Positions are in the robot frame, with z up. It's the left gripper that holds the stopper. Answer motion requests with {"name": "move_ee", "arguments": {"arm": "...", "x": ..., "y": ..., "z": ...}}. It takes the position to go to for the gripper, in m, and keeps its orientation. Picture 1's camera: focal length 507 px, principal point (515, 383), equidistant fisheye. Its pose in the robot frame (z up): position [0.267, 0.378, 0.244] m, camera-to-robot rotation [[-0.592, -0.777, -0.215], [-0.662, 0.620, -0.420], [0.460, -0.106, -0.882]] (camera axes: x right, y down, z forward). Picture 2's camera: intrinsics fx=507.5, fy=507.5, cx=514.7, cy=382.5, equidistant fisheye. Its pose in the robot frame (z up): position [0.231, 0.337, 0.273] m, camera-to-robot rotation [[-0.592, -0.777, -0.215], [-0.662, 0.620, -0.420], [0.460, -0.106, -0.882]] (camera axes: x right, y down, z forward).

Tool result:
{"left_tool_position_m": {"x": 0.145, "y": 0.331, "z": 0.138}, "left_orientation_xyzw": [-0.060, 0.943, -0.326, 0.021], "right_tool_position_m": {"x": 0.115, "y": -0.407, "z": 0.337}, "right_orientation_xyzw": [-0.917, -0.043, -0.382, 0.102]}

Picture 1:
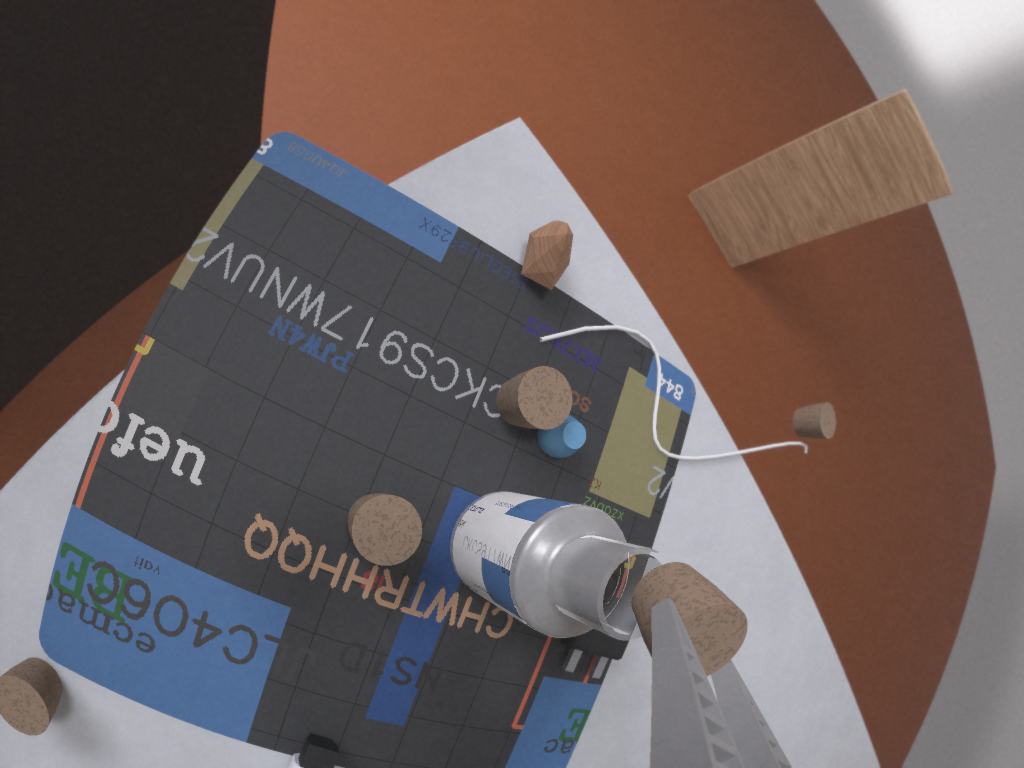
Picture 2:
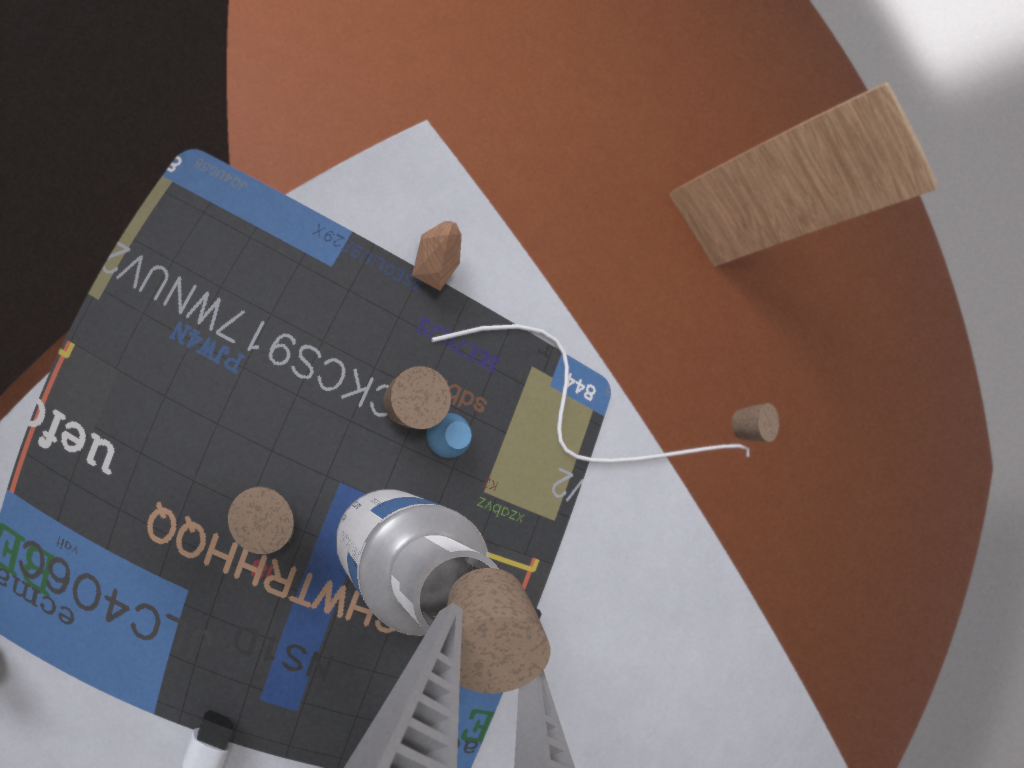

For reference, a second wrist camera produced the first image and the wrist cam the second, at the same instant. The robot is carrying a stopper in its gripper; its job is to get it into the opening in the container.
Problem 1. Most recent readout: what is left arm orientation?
[-0.060, 0.943, -0.326, 0.021]
